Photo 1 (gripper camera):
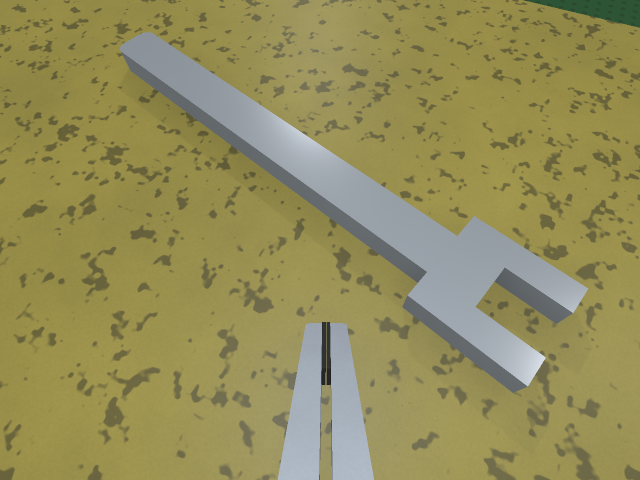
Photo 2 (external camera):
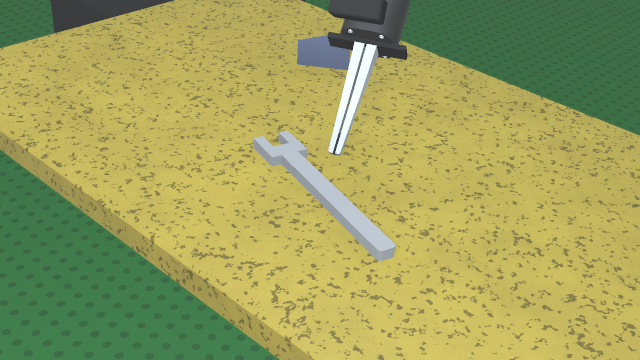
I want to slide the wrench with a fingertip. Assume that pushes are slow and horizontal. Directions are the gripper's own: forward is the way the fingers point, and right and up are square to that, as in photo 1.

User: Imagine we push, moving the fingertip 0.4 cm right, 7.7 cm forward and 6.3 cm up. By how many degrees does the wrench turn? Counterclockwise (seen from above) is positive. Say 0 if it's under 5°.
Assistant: 18

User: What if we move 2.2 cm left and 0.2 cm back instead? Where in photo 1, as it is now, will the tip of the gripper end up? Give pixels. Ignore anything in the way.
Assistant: (258, 332)
